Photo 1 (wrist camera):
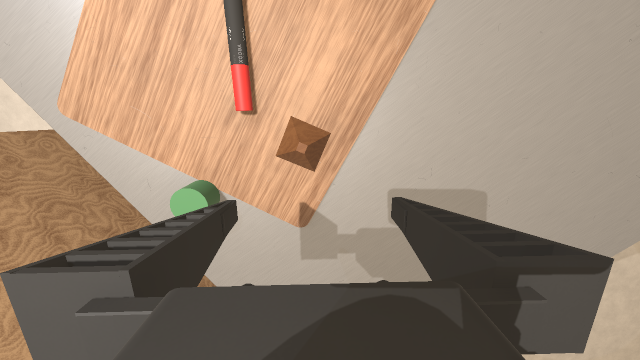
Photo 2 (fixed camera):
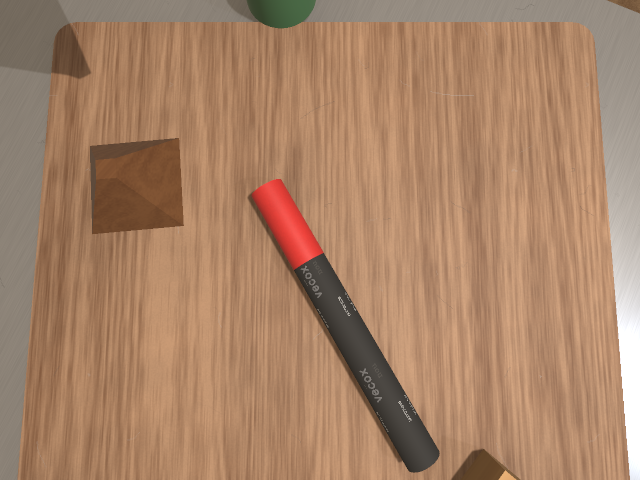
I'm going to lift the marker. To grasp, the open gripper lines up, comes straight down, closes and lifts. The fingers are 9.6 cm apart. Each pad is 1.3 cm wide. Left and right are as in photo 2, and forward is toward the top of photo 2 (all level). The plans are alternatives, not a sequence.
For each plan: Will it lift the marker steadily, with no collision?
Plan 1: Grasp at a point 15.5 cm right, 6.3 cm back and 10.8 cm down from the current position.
Yes.
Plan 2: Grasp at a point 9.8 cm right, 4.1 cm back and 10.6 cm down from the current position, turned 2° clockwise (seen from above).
Yes.
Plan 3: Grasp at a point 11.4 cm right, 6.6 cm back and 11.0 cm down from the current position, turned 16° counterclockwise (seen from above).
Yes.
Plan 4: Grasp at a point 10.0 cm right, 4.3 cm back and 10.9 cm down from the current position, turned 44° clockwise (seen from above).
Yes.
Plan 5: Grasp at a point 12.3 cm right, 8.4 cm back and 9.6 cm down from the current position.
No.
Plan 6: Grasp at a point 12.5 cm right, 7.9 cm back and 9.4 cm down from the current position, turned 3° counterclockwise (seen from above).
No.
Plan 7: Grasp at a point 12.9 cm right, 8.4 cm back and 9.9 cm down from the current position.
No.
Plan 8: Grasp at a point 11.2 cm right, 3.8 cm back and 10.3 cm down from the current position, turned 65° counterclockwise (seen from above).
No.
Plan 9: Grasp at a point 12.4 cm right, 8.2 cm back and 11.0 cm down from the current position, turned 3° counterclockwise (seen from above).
Yes.
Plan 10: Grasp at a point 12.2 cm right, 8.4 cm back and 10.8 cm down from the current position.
Yes.
